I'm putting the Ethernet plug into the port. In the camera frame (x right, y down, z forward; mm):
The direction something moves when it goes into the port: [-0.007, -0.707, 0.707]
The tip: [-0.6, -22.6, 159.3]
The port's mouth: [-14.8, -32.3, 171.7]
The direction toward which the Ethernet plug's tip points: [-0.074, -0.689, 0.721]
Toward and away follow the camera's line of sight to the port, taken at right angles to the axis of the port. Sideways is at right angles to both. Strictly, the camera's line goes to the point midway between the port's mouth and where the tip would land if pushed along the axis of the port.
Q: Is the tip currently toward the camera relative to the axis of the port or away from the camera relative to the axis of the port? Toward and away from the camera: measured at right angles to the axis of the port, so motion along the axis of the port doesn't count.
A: toward

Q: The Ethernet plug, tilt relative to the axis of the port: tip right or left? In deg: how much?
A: 4° left

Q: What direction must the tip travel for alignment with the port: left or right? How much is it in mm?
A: 14 mm left

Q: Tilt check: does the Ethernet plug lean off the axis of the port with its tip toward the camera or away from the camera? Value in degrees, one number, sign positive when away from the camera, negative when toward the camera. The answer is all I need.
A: 2
